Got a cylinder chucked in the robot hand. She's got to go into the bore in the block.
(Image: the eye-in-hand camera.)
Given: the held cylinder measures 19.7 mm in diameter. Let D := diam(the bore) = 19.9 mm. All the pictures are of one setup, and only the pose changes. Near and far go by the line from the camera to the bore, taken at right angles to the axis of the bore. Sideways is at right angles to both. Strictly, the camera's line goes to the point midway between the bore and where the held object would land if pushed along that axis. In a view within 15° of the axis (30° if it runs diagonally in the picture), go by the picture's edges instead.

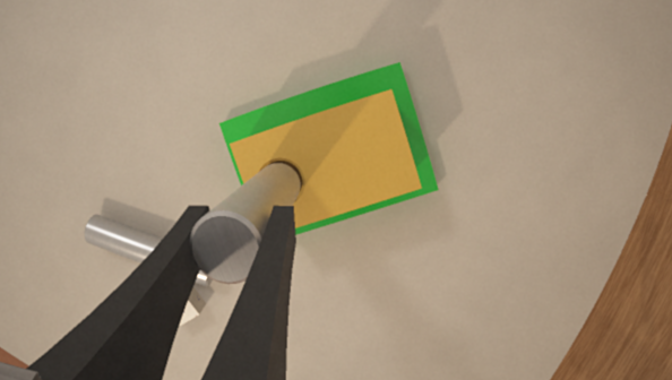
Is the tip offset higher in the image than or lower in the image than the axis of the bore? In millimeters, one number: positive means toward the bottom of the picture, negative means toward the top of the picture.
0

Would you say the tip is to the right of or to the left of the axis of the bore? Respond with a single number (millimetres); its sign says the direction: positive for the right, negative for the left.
0

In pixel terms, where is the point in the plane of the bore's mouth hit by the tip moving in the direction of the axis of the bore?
(280, 182)

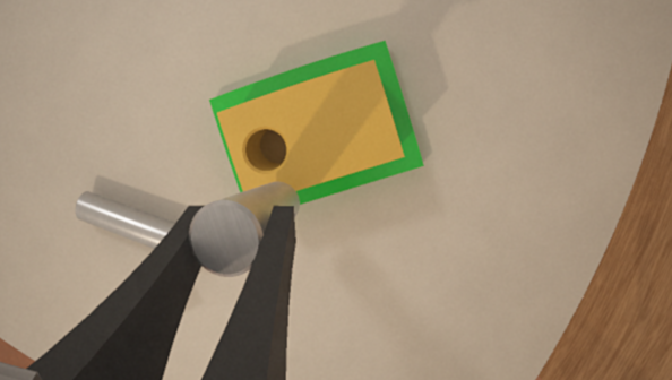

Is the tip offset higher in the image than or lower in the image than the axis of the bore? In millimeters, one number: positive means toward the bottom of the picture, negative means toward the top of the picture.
23

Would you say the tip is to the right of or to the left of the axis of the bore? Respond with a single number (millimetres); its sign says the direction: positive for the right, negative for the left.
7

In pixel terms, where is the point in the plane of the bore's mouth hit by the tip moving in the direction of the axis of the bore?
(281, 198)

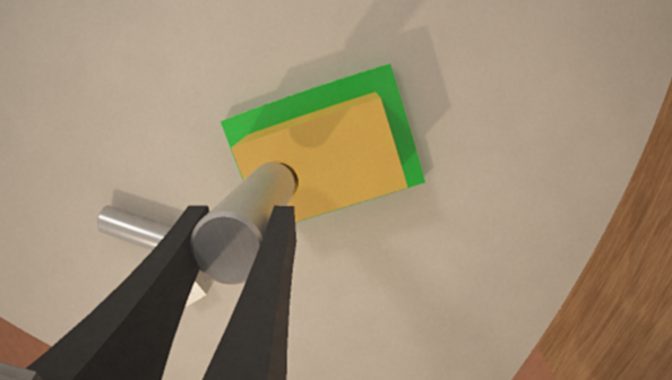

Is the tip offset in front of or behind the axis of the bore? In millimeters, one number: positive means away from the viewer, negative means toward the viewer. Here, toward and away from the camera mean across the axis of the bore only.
-6

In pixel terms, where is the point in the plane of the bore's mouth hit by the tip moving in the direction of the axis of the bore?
(280, 169)

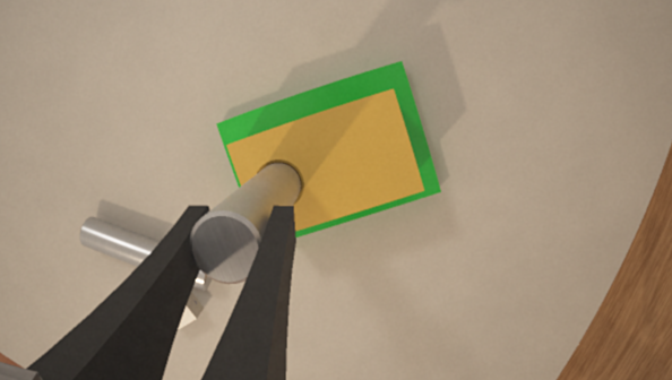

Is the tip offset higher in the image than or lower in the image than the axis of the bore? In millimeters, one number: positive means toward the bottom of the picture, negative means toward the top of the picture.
0

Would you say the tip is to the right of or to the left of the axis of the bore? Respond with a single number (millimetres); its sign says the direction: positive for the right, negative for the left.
0

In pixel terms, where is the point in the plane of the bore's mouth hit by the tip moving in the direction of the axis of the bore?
(279, 184)

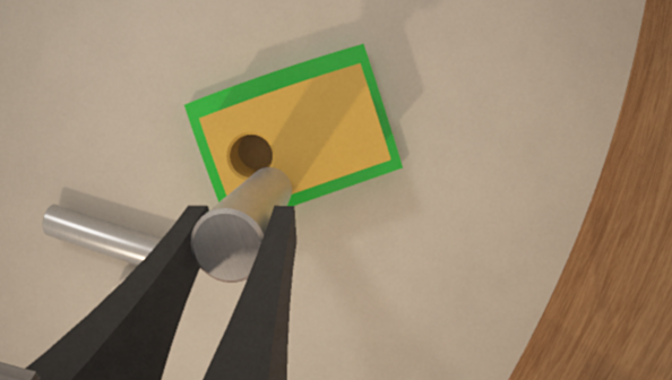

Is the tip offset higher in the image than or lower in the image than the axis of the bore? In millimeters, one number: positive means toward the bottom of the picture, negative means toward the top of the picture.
14

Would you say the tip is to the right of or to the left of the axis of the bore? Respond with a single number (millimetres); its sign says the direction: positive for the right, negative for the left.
9

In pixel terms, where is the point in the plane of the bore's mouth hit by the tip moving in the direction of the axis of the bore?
(270, 187)

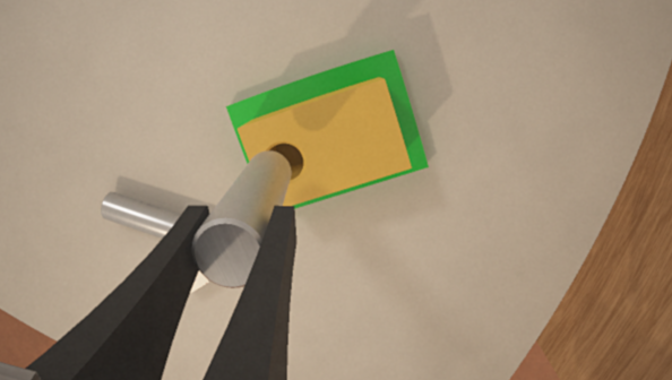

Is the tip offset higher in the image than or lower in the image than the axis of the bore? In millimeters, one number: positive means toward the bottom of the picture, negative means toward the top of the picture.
-2

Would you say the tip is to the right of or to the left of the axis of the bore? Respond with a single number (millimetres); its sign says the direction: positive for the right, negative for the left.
-2

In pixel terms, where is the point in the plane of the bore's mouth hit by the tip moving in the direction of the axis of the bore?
(279, 158)

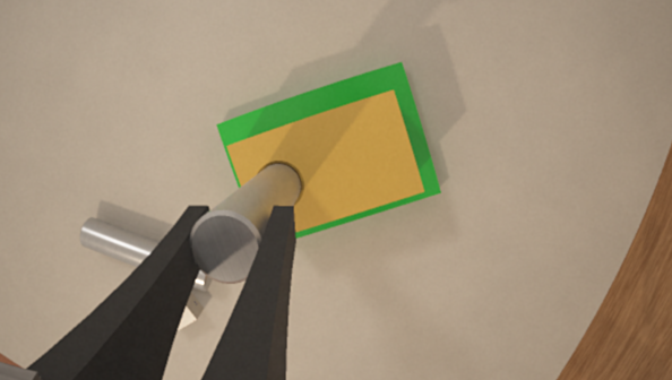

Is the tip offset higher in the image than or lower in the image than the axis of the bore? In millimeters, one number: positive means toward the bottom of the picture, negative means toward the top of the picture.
0

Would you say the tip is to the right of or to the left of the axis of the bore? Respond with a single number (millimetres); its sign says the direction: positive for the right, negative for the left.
0

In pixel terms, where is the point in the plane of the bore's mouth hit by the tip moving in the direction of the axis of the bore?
(279, 185)

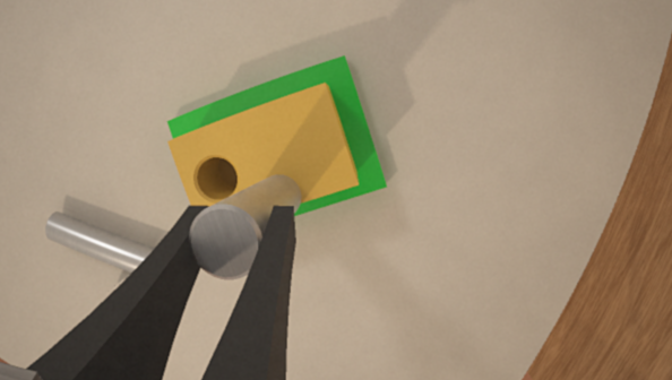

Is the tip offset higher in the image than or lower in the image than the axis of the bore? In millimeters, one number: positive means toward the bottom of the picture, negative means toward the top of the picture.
8

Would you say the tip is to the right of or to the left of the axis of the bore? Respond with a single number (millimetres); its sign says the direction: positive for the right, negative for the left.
30

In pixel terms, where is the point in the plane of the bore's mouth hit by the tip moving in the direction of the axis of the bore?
(280, 195)
